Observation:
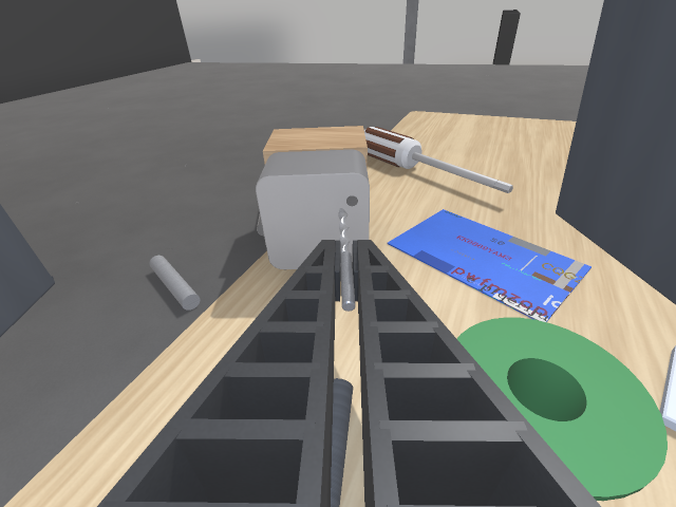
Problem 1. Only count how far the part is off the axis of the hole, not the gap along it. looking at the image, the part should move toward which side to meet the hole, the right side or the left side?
the right side
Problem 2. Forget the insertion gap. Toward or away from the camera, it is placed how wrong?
Too far away from the camera
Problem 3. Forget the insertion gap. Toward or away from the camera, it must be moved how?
Toward the camera
